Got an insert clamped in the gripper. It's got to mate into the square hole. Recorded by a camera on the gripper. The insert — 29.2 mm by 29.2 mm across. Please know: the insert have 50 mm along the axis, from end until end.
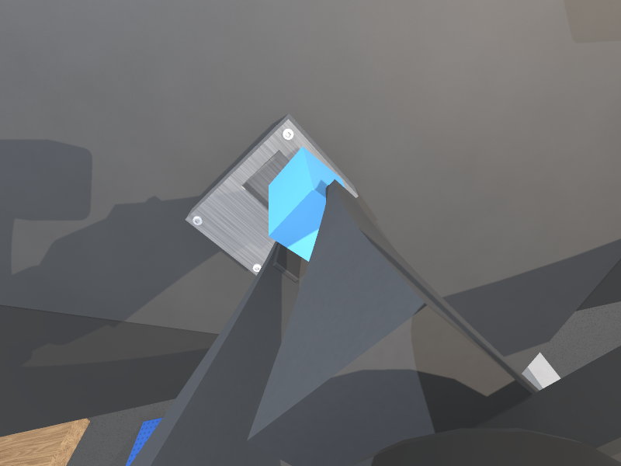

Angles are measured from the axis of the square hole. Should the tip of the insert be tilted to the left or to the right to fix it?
The tip should be tilted to the right.
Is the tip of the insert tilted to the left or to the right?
The tip is tilted to the left.
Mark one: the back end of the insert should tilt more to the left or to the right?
left
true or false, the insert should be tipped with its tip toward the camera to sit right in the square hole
false
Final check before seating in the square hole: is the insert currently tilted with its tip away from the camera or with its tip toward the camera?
It is tilted with its tip 4° toward the camera.
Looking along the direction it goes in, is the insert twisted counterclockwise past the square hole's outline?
Yes.
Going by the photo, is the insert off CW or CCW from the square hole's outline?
It's off 6° CCW.
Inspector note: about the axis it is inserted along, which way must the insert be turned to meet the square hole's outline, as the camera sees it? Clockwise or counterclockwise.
clockwise
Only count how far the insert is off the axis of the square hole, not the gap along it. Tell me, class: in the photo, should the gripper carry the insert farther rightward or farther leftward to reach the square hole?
It should carry it farther leftward.
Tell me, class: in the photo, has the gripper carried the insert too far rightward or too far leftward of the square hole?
It has carried it too far rightward.
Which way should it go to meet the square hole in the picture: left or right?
Left
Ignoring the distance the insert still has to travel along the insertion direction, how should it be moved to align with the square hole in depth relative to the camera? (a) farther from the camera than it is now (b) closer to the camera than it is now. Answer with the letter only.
a
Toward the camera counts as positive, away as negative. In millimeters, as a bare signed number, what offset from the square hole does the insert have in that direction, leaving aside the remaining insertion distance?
5.2
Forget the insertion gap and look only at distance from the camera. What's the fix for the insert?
Move it away from the camera.
